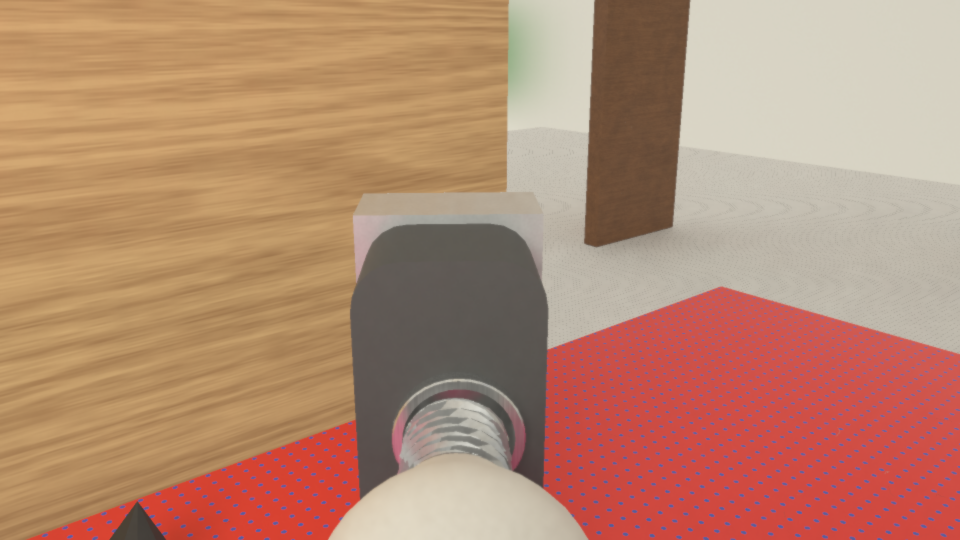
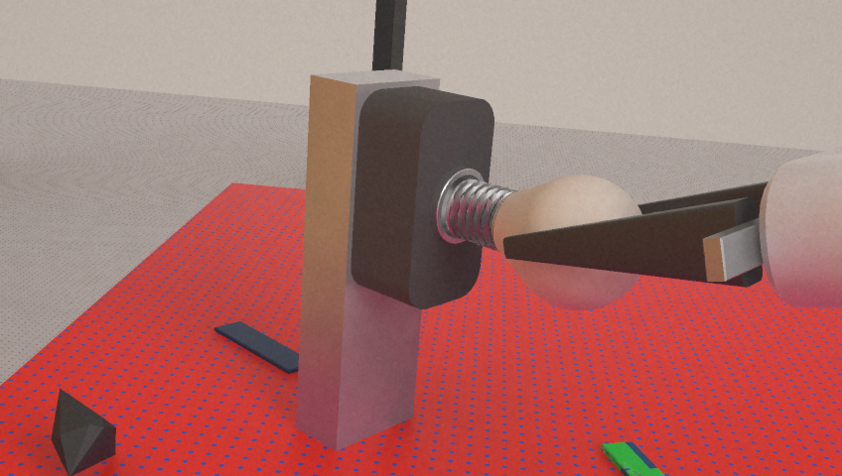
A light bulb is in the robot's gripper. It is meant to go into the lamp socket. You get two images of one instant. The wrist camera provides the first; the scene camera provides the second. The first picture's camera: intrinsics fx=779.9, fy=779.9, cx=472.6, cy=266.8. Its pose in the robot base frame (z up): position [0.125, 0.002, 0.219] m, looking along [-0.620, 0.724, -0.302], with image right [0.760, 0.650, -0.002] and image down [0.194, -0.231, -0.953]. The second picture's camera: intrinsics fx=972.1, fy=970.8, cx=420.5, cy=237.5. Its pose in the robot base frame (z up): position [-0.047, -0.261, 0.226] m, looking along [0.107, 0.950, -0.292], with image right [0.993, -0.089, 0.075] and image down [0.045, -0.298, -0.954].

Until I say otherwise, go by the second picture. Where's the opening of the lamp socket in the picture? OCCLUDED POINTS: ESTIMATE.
[462, 206]
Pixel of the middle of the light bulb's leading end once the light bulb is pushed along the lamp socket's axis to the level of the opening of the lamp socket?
[461, 207]
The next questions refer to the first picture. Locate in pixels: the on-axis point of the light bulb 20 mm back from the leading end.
[455, 491]
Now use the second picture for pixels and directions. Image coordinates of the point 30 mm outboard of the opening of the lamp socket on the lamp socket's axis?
[520, 224]
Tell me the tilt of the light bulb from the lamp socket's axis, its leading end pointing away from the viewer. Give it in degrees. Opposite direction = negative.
0
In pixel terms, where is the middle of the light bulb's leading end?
[464, 207]
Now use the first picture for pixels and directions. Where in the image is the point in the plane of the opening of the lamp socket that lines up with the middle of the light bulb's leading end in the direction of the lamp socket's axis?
[454, 440]
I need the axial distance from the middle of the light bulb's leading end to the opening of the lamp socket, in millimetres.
1.4
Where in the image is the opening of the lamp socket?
[458, 440]
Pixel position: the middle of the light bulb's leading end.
[455, 443]
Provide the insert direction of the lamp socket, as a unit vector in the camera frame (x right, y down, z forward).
[-0.03, -0.30, 0.95]
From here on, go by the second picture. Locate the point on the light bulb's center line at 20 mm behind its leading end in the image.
[501, 219]
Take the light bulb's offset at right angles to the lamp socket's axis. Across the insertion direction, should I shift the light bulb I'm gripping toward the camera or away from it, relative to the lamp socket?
I should shift it away from the camera.
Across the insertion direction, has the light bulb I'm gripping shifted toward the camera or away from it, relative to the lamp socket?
It has shifted toward the camera.
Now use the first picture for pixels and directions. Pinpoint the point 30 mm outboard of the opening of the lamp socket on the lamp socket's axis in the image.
[460, 515]
